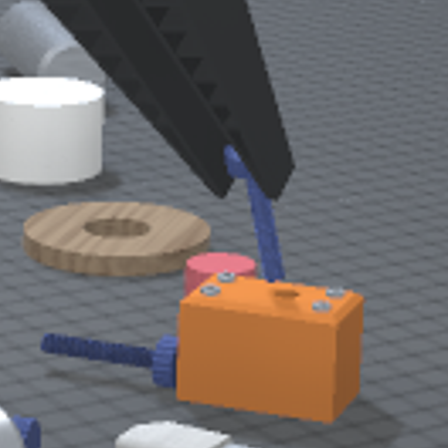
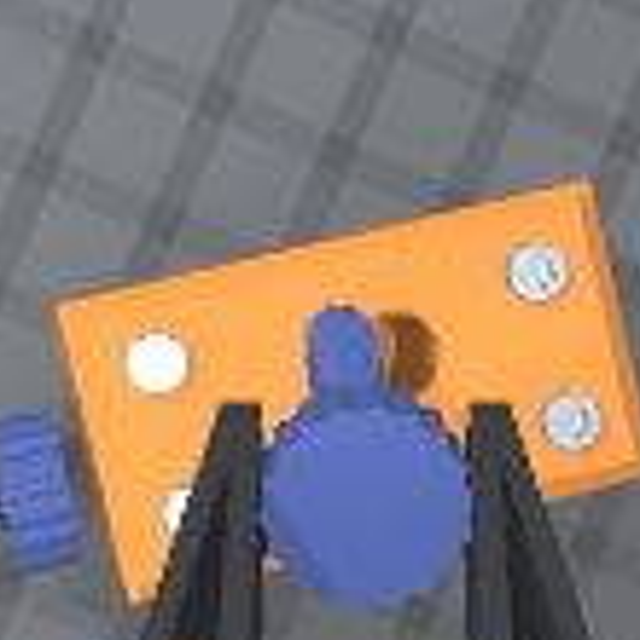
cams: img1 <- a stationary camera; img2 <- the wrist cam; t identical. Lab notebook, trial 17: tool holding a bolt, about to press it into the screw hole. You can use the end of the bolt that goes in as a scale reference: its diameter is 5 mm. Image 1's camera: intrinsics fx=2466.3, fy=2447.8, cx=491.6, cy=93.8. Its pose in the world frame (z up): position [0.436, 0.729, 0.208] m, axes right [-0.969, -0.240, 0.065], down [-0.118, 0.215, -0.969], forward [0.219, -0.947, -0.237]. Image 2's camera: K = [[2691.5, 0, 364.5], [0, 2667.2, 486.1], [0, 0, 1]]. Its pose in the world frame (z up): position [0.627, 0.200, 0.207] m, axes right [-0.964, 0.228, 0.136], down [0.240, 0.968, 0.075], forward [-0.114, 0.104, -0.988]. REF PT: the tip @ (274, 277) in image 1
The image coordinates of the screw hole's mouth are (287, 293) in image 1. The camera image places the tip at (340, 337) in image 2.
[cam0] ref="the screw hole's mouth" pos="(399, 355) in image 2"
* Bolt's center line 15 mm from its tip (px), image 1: (264, 221)
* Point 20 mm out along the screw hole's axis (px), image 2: (447, 363)
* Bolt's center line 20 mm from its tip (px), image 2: (354, 430)
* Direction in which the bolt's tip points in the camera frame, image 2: [-0.05, -0.33, 0.94]
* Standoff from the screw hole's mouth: 3 mm
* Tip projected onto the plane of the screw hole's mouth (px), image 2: (335, 336)
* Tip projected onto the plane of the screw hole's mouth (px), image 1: (274, 288)

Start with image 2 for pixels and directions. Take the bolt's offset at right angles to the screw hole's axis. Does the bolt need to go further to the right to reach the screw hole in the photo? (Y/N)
Y

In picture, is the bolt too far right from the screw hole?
No

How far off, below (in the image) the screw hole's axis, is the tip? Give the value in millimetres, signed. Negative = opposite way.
-1

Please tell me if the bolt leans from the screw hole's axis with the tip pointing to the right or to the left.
Right

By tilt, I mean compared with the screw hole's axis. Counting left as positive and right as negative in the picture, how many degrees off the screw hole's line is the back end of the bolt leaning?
5°

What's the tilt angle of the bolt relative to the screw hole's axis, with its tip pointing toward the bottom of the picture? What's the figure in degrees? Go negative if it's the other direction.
-15

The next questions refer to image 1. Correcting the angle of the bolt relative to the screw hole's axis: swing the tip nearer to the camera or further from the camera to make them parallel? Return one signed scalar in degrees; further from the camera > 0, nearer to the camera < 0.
-11

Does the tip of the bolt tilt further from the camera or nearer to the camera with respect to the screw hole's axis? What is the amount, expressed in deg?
Further, 11 degrees
